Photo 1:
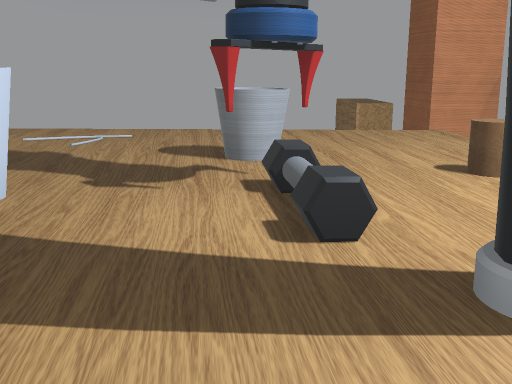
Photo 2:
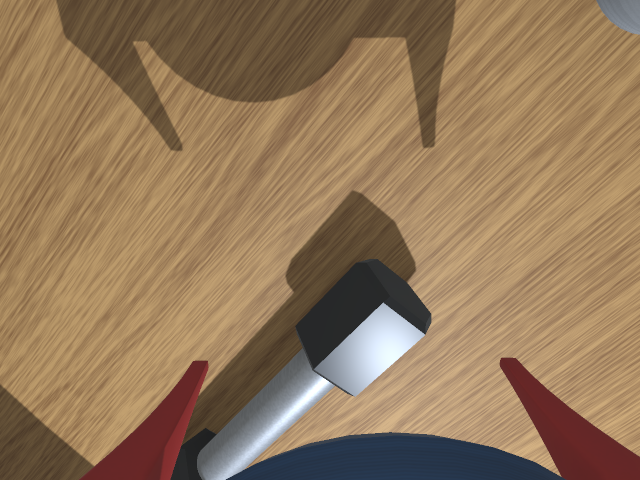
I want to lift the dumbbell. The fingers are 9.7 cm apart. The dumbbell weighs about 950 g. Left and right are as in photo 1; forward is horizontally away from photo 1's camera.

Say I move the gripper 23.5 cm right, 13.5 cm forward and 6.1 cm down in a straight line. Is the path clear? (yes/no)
yes
